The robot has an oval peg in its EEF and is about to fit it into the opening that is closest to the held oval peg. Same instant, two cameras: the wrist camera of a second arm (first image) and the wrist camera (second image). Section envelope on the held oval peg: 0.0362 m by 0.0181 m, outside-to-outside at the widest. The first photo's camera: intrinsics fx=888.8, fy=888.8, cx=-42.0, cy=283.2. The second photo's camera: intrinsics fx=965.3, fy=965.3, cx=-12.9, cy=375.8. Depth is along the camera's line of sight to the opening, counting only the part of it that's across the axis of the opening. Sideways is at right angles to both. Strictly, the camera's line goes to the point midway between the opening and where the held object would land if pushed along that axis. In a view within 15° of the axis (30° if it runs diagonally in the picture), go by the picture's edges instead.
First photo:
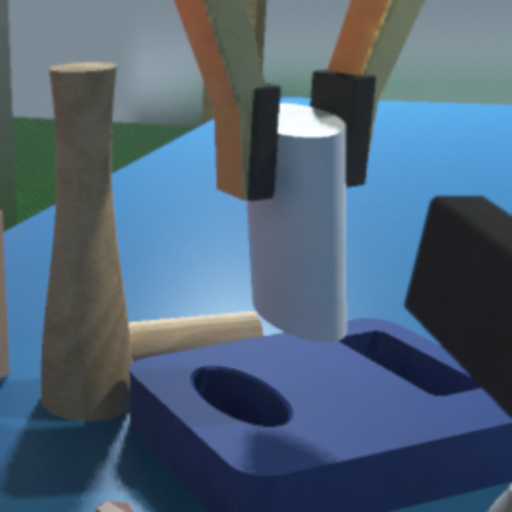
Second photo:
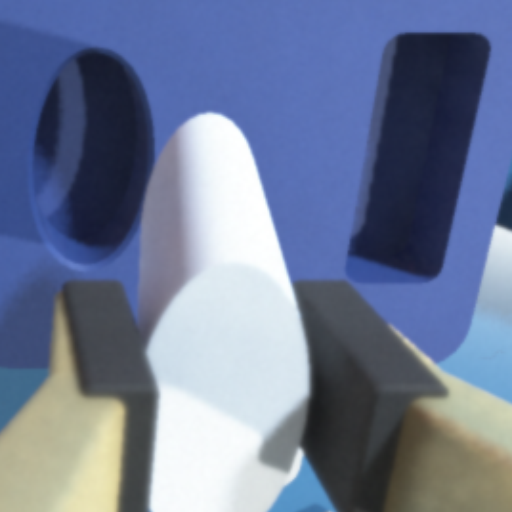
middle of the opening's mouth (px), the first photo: (239,394)
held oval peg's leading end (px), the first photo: (297,314)
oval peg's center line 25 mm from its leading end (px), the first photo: (294,236)
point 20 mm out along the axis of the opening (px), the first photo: (242,333)
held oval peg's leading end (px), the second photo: (198,226)
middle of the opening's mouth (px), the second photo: (90,165)
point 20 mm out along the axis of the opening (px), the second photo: (102,195)
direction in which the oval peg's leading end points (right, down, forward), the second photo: [0.15, -0.48, 0.86]
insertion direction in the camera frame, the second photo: [0.00, -0.45, 0.90]
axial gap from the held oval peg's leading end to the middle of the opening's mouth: 24.7 mm
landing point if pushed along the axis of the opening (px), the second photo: (171,185)
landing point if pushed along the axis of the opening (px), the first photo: (291,390)
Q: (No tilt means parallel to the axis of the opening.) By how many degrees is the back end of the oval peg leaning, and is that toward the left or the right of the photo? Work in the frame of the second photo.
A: 9°, toward the left.
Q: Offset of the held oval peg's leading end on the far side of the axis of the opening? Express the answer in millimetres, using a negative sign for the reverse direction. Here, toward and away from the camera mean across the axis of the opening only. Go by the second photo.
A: 10.7
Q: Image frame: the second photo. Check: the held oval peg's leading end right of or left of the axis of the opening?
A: right
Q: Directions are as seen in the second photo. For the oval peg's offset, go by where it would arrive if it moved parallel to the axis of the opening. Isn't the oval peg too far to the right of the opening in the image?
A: Yes
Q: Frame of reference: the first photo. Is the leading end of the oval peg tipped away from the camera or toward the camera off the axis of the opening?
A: away
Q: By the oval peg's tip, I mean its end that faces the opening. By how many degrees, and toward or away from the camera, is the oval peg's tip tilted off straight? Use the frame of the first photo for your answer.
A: 7 degrees, away from the camera.
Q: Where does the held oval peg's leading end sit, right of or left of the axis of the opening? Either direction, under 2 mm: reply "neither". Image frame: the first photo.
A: right
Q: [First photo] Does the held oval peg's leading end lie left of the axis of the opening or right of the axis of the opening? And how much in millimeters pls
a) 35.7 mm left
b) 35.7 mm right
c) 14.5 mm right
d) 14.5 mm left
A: c
